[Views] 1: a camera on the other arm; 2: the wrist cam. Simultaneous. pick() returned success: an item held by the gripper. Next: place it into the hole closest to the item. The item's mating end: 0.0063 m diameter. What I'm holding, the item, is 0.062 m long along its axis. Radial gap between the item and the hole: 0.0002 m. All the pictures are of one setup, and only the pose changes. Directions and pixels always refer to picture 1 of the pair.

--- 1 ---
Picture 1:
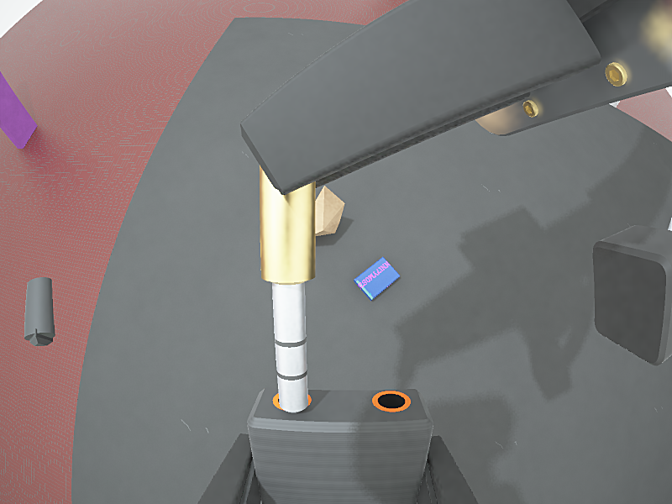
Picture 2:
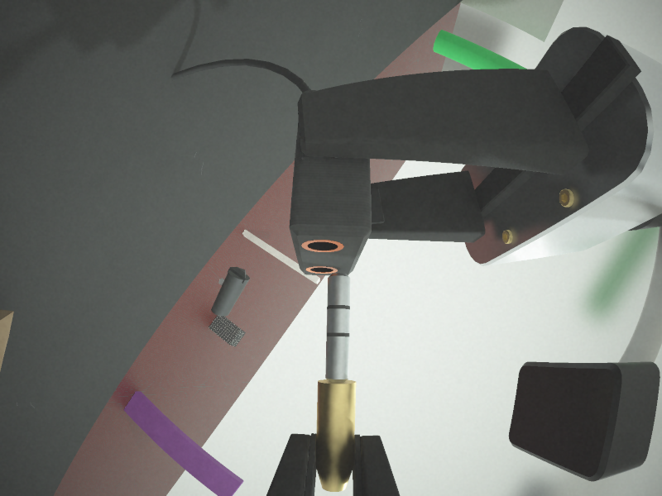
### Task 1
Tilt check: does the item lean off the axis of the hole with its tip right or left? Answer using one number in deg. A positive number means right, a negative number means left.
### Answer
0
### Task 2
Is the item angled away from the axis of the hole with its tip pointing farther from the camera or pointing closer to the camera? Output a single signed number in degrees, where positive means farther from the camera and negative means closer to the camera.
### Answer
0
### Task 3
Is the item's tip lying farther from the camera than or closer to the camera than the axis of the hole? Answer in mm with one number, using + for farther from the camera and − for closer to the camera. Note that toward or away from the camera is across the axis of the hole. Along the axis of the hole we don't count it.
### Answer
-5
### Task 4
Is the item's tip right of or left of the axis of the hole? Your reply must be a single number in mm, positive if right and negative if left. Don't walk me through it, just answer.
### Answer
0
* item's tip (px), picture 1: [294, 407]
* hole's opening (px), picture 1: [291, 400]
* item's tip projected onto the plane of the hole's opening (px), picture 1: [294, 412]
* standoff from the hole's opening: 1 mm

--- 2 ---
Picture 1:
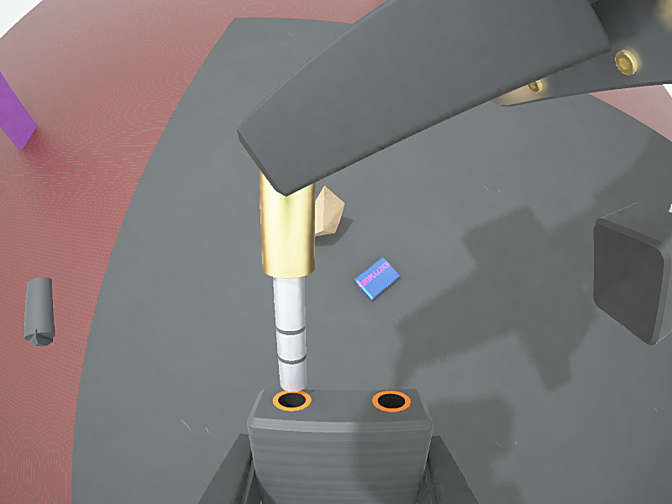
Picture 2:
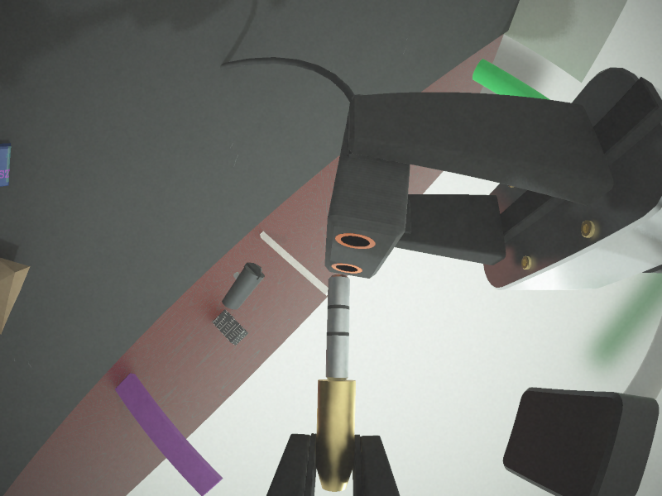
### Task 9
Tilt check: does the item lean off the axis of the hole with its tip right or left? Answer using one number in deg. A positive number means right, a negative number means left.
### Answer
0
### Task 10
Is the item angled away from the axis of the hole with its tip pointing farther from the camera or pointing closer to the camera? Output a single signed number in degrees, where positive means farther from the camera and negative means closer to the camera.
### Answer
8
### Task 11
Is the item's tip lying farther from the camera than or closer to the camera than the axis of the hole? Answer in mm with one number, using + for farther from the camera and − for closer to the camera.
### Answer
2
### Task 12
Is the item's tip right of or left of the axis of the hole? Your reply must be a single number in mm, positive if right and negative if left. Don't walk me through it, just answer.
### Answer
1
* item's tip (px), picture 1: [293, 386]
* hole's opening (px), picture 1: [291, 400]
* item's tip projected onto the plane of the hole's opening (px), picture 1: [294, 396]
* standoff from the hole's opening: 3 mm

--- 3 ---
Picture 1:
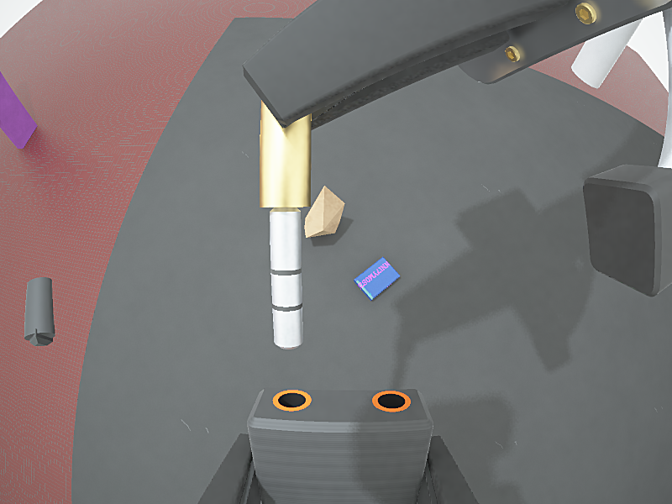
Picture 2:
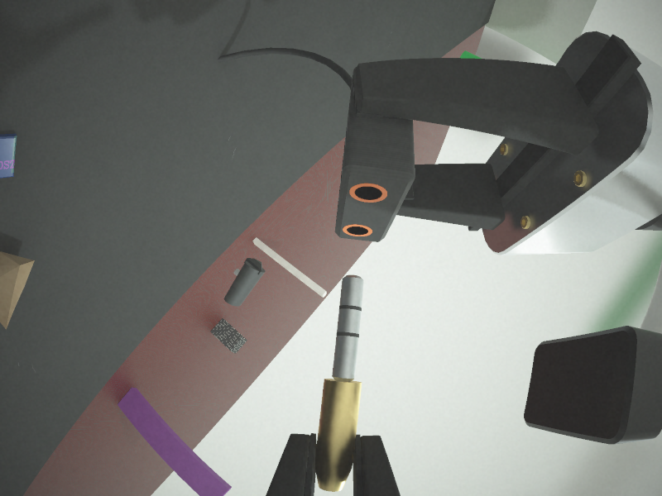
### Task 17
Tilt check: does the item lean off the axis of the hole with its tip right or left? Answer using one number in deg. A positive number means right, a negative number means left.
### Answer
0
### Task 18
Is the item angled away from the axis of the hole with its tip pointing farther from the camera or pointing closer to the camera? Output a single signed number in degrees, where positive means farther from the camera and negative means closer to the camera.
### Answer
0
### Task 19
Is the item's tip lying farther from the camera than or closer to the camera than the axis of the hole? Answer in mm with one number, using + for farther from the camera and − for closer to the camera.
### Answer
0
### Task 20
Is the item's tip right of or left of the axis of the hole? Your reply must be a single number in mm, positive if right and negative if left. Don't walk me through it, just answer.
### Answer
0
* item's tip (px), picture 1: [288, 345]
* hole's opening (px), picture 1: [291, 400]
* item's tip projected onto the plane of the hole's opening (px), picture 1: [292, 399]
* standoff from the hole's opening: 15 mm

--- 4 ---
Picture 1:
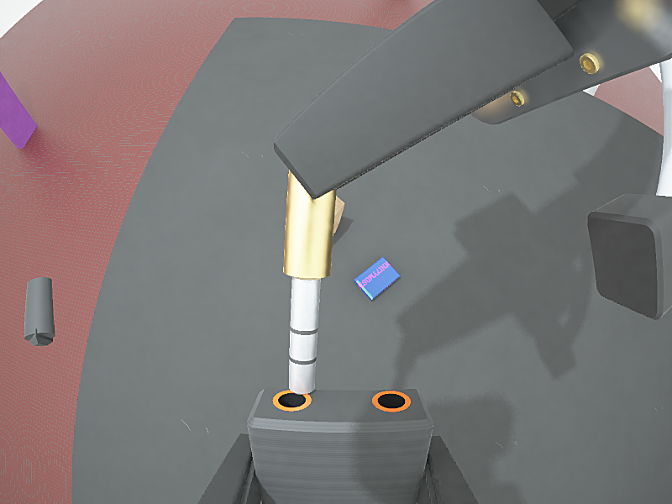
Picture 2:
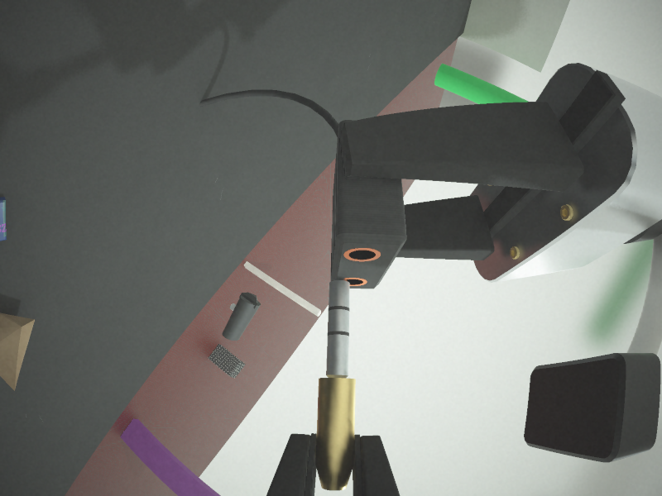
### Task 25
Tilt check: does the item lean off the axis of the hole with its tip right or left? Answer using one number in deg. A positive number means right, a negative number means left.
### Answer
-4
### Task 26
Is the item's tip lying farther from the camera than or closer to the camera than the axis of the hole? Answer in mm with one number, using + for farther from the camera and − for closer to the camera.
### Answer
4
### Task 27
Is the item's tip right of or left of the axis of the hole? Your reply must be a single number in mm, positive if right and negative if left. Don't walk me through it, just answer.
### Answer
2
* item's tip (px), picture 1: [301, 390]
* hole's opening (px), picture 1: [291, 400]
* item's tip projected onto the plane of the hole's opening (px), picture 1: [301, 391]
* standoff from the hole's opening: 0 mm

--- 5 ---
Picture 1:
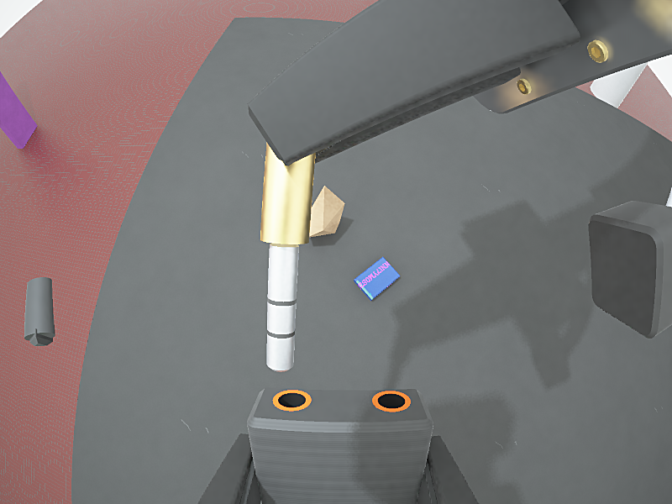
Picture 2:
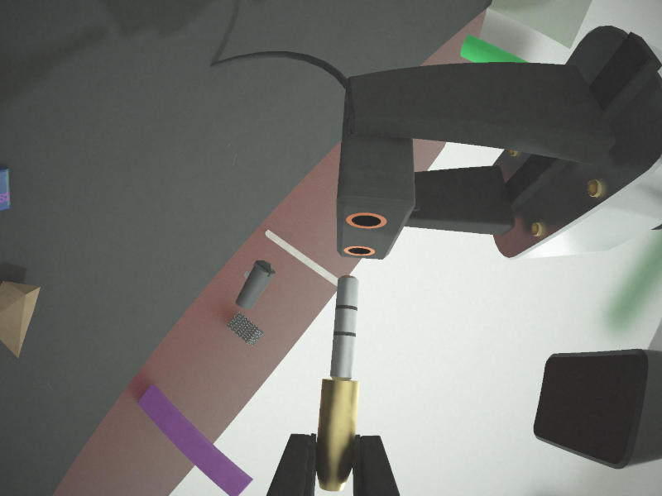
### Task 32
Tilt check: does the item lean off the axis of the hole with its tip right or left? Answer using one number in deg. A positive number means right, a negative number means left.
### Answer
-4
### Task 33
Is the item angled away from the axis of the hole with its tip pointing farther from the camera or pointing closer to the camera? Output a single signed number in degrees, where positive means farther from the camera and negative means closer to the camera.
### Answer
1
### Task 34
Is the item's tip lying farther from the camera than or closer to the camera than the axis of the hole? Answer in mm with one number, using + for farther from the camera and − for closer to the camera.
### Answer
3
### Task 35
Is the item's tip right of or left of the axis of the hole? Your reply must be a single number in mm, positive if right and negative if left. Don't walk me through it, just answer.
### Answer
-2
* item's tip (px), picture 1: [280, 367]
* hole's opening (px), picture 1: [291, 400]
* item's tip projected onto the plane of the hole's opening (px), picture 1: [282, 393]
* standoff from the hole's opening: 8 mm

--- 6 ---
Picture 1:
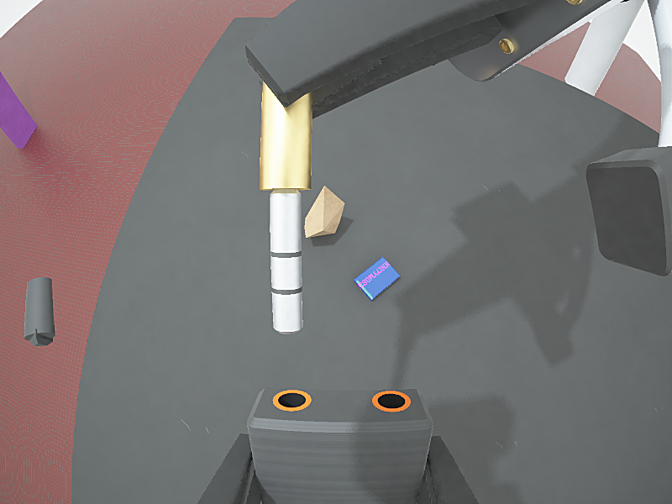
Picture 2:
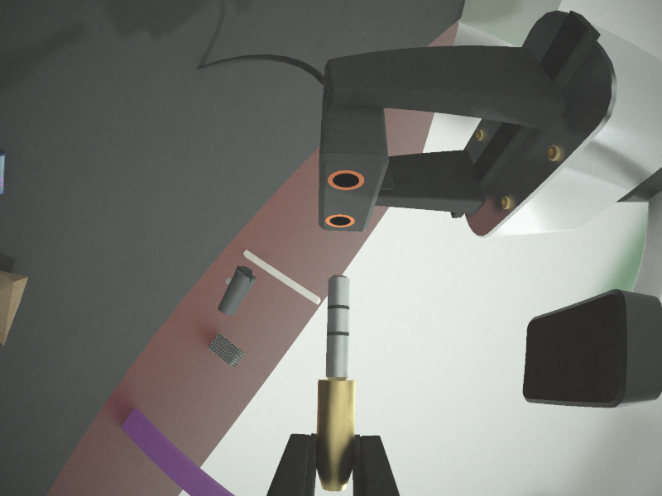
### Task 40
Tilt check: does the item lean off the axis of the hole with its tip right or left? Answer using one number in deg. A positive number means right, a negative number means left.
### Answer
0
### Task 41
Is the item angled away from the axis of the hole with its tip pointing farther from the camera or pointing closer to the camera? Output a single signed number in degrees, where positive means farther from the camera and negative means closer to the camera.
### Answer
0
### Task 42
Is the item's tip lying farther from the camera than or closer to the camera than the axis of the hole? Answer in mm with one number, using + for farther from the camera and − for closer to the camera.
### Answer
0
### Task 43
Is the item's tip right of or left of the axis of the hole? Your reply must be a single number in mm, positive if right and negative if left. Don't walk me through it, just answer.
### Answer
0
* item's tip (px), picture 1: [288, 330]
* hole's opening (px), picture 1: [291, 400]
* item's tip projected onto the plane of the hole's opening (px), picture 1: [291, 400]
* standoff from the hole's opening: 18 mm
